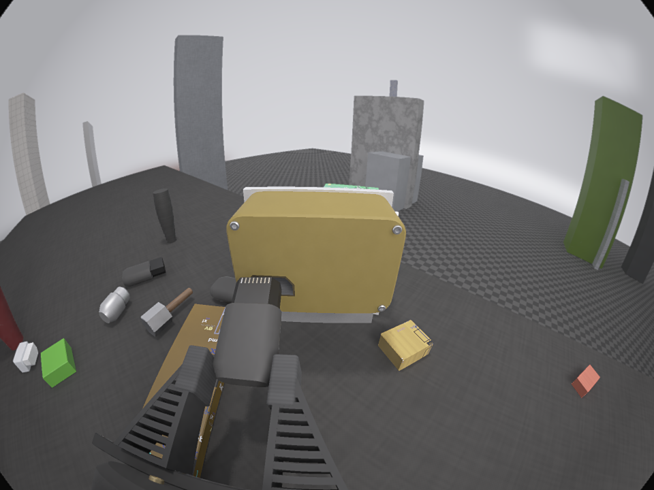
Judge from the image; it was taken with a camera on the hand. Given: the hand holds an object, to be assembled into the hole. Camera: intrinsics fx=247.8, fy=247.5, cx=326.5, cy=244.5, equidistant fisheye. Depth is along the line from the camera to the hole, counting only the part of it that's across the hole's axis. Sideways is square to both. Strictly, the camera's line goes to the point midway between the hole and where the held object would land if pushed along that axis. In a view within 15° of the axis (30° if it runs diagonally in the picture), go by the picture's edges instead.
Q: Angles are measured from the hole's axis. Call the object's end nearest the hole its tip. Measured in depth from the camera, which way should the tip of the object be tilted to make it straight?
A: Away from the camera
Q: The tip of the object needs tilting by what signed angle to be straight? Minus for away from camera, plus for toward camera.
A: -13°
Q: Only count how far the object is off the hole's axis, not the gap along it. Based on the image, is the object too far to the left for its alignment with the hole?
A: Yes
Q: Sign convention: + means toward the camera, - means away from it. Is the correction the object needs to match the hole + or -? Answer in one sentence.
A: The correction is -.
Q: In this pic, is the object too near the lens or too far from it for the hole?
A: Too near
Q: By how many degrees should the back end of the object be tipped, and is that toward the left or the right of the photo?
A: 7°, toward the left.
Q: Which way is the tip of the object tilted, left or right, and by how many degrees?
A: Left, 7 degrees
